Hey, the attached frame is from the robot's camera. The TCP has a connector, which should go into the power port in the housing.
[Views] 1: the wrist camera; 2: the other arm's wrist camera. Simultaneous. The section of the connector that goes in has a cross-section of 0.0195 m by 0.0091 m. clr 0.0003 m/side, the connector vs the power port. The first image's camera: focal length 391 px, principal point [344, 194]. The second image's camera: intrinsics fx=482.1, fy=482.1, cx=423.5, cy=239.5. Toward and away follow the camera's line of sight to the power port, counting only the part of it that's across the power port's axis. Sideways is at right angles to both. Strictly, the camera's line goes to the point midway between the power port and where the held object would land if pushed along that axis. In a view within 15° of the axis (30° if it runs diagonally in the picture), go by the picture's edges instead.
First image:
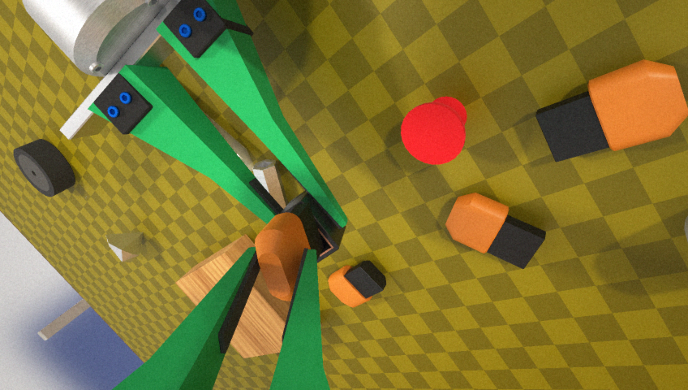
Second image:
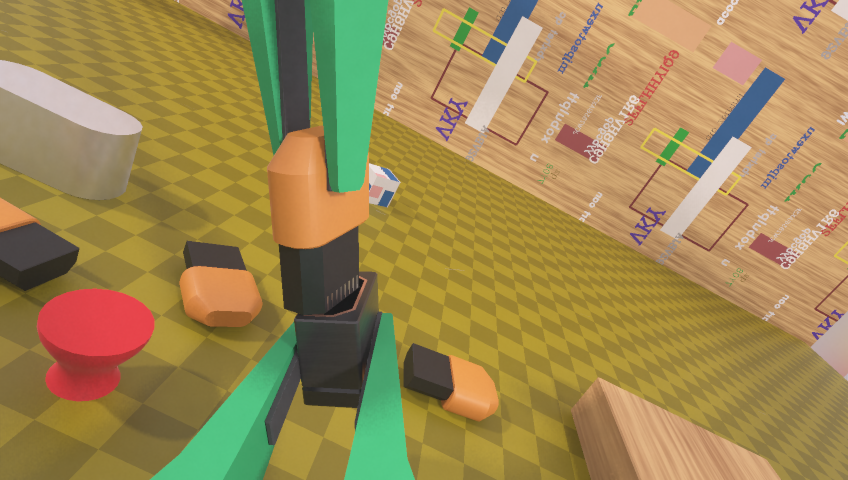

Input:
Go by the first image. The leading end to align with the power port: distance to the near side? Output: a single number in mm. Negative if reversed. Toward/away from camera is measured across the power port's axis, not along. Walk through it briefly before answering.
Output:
The first image: leading end at [306, 226], power port at [306, 234]
The second image: leading end at [327, 295], power port at [339, 293]
Let g be the gap along the axis, d the offset away from the first image's camera, and s the offset to the right in the first image
s ≈ -1.8 mm
In the first image it looks -2.4 mm out along the axis: 0.44 g + 0.9 d + 0.01 s = -2.4
In the second image it looks -0.3 mm out along the axis: 0.88 g + 0.06 d + 0.47 s = -0.3
Solving: g = 0.8 mm, d = -3.1 mm
Answer: -3.1

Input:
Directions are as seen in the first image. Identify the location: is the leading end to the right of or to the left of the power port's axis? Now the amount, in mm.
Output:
1.8 mm left

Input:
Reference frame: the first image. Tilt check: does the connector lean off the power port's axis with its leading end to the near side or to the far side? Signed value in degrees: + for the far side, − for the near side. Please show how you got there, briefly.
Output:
Leading end at [306, 226]
30 mm back along its center line: [282, 262]
If it were straight, that would be at [285, 260]
The difference has a component of 2.9 px to the far side
At about 2.69 px/mm, that's 2.9 / 2.69 = 1.1 mm
Its tail end leans asin(1.1 / 30) = 2° that way, so its leading end points to the near side
Answer: -2

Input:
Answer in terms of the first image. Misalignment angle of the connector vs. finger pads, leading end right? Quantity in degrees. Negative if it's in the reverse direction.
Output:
7

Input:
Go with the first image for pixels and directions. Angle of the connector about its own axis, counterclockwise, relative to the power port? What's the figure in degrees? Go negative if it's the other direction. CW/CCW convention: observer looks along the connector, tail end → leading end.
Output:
-21

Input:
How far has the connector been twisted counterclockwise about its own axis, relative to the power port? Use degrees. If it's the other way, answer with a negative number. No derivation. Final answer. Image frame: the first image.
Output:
-21
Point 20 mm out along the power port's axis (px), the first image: [294, 256]
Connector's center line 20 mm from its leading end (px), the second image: [323, 215]
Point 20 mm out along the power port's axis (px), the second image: [333, 214]
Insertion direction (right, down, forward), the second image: [0.00, 0.92, 0.38]
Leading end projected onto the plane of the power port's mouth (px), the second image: [327, 298]
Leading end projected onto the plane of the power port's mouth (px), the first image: [306, 226]

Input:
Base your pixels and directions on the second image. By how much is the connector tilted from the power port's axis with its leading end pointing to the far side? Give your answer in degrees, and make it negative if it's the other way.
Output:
1

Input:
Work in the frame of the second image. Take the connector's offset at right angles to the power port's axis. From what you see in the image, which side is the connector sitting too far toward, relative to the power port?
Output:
The left
